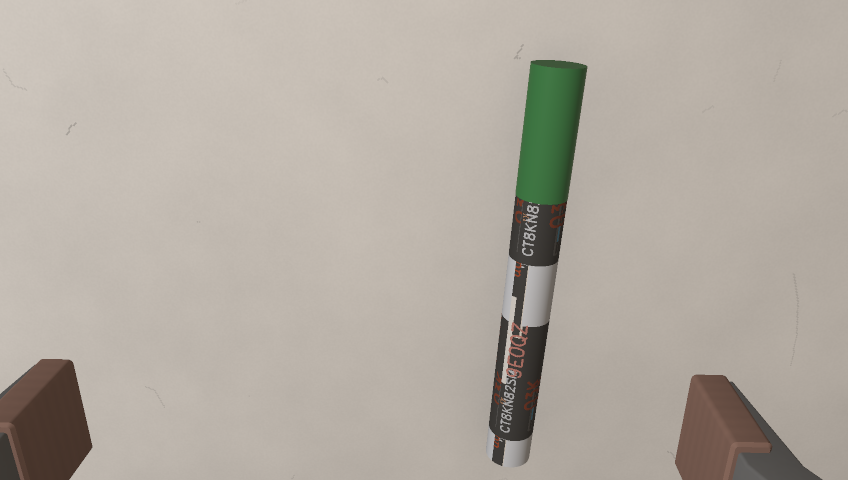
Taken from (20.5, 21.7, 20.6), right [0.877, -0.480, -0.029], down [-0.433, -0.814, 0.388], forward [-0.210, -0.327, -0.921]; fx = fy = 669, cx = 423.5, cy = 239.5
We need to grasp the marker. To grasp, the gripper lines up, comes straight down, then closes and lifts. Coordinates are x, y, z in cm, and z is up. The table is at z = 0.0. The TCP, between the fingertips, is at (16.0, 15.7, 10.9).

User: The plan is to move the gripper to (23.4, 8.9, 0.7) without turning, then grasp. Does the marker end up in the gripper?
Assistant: No

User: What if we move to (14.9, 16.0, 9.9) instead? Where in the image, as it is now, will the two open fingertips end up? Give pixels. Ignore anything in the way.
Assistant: (56, 382) and (604, 396)

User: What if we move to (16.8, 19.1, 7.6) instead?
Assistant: (88, 169) and (608, 178)
